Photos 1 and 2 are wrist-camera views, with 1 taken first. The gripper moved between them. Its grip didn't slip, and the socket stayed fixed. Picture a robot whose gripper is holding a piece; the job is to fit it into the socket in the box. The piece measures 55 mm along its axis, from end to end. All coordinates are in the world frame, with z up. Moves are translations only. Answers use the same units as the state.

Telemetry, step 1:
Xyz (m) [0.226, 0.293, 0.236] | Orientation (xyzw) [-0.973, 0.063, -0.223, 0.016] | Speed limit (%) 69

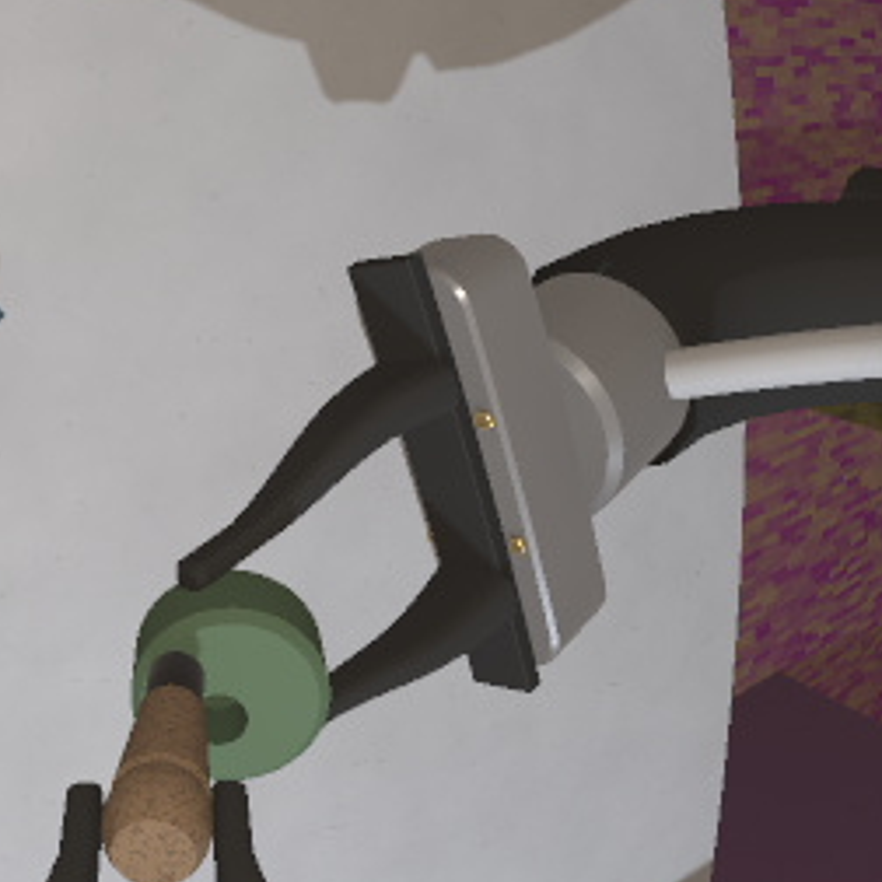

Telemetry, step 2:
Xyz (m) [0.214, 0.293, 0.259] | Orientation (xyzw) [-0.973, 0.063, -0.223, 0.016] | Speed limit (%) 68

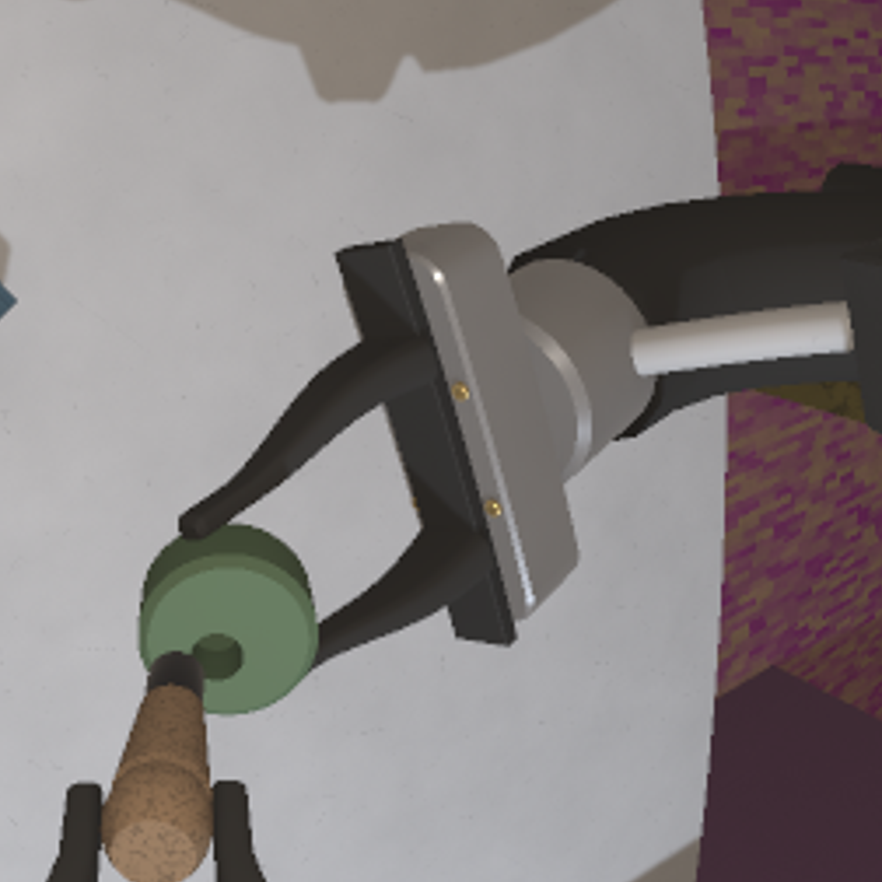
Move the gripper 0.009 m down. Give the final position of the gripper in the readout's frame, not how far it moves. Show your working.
Now at [0.214, 0.293, 0.259]
Move by [0.000, 0.000, -0.009]
x: 0.214 + 0.000 = 0.214
y: 0.293 + 0.000 = 0.293
z: 0.259 - 0.009 = 0.250
Answer: [0.214, 0.293, 0.250]

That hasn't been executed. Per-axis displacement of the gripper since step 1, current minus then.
[-0.012, 0.000, 0.023]
